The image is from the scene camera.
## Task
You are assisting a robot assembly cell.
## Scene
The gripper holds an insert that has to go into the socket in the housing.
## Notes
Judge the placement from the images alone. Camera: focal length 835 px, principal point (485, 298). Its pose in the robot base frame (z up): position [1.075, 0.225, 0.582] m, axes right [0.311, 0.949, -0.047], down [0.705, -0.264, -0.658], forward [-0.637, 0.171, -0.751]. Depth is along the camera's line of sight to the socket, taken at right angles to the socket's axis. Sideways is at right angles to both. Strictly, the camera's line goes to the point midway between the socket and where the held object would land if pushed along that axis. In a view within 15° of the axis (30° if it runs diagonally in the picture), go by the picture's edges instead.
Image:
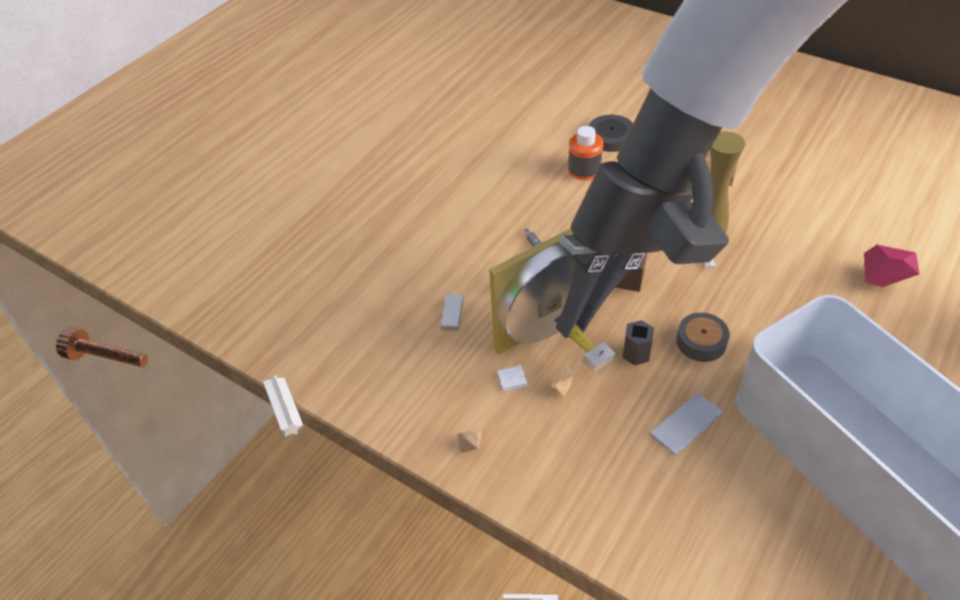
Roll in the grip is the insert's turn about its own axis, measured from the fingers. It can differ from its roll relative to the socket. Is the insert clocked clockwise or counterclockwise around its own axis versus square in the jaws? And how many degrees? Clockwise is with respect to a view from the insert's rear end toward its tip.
Unclear from this view: somewhere between 10 degrees counterclockwise and 44 degrees counterclockwise. A closer look or another angle would help.
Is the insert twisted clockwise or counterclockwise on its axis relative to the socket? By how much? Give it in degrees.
Can't tell exactly from this view: probably between 10 degrees clockwise and 23 degrees counterclockwise. I'd look again from closer, or from another side.
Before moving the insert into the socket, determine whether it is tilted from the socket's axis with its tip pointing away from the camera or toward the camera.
Toward
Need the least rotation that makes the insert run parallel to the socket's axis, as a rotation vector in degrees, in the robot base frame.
[2, -8, -6]
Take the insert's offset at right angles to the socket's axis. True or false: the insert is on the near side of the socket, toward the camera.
False
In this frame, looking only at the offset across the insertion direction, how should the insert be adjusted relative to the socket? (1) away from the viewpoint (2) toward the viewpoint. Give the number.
2
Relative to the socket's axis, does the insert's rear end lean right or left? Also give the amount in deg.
Right, 1 degree
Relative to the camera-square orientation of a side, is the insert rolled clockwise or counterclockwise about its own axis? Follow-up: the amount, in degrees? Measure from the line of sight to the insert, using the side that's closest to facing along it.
Can't tell exactly from this view: somewhere between 38 degrees clockwise and 4 degrees clockwise. I'd look again from closer, or from another side.
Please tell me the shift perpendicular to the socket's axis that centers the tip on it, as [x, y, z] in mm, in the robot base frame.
[0.2, -0.7, 2.9]
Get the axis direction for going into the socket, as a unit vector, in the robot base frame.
[-0.97, -0.25, 0.00]
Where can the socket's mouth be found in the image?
(551, 307)
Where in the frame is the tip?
(558, 316)
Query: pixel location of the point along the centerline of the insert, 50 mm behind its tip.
(599, 358)
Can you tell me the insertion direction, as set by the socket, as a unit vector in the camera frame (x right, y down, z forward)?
[-0.54, -0.62, 0.57]
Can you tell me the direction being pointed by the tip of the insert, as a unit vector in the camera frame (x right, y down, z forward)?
[-0.62, -0.66, 0.42]
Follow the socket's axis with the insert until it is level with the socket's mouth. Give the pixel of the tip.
(551, 309)
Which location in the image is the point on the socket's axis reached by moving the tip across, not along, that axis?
(558, 315)
